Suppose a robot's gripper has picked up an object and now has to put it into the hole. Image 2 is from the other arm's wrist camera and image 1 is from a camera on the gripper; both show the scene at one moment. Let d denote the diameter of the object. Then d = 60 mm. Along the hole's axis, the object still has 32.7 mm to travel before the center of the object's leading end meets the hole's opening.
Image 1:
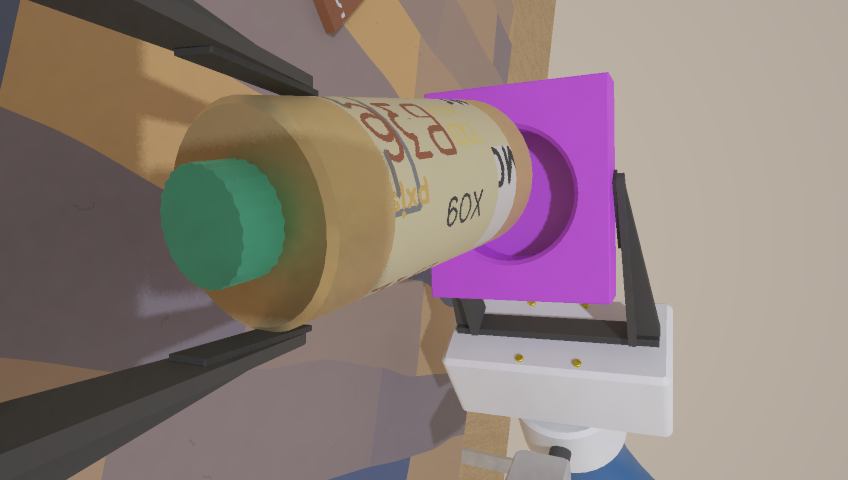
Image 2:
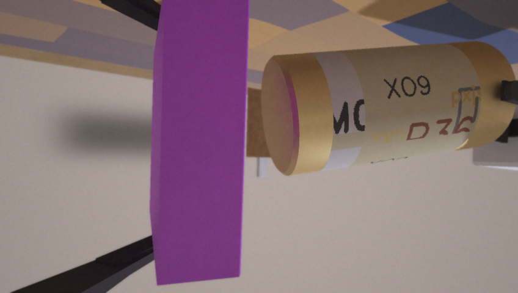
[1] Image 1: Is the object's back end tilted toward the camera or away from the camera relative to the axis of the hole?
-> away
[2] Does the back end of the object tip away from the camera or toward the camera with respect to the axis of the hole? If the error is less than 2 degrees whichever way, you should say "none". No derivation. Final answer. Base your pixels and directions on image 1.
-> away
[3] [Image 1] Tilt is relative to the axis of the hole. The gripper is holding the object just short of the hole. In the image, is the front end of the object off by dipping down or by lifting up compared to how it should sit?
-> up
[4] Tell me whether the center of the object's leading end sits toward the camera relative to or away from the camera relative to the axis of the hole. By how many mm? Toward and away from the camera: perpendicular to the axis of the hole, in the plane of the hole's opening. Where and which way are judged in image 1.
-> away, 8 mm
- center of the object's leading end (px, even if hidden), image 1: (466, 173)
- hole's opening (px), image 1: (505, 195)
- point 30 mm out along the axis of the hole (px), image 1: (485, 195)
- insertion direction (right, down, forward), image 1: [0.41, -0.09, 0.91]
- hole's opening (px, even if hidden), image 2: (213, 128)
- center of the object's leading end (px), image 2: (274, 117)
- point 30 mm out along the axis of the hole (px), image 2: (276, 131)
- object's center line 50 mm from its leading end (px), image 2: (365, 107)
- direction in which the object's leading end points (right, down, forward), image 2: [-0.97, 0.13, -0.21]
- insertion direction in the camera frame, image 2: [-0.94, -0.02, -0.33]
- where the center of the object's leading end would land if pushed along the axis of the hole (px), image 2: (210, 113)
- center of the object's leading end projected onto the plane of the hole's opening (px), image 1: (490, 175)
